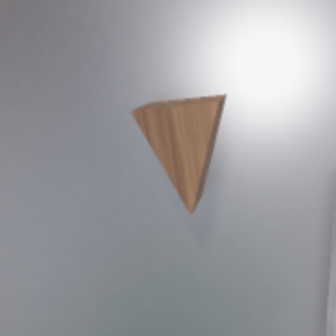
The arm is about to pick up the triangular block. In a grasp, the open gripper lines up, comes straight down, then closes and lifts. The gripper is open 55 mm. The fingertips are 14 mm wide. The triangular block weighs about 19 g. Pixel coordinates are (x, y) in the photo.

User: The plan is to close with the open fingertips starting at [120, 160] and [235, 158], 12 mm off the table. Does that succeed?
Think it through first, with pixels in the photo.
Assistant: Way in: clear.
The fingers overlap it by 22 mm from their tips.
Width at the pads: 23 mm
Once gripped, the pads press on it about 20° from head-on.
Weight: about 19 g
Center of mass: [186, 137], 11 mm horizontally from the middle of where it's gripped
The pads can hold that.
Answer: Yes
